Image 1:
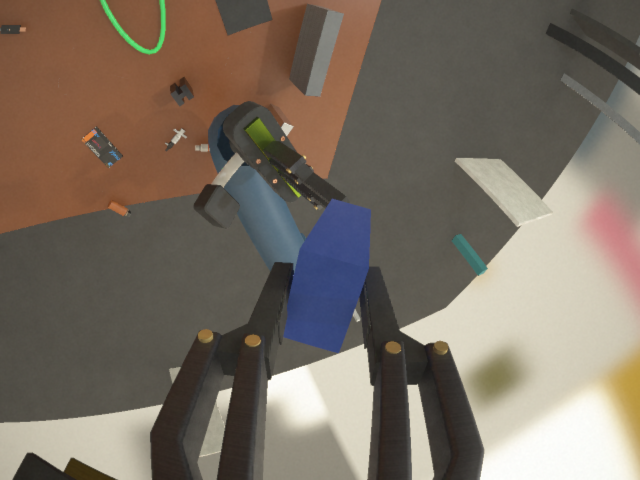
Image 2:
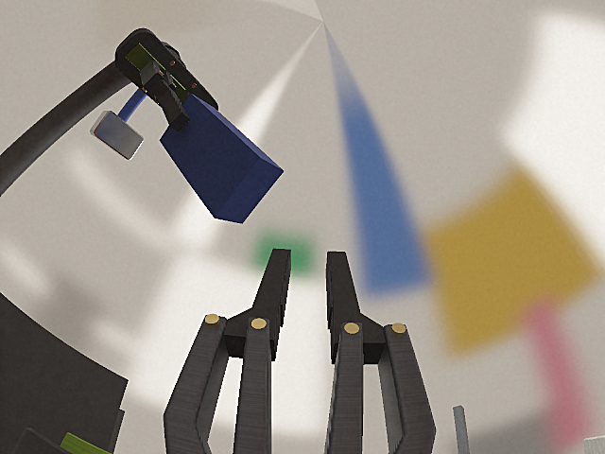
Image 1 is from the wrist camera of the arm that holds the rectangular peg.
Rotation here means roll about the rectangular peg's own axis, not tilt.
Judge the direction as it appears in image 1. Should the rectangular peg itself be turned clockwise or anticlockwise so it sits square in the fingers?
anticlockwise
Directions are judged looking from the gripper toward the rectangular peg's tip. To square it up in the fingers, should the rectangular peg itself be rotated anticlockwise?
yes
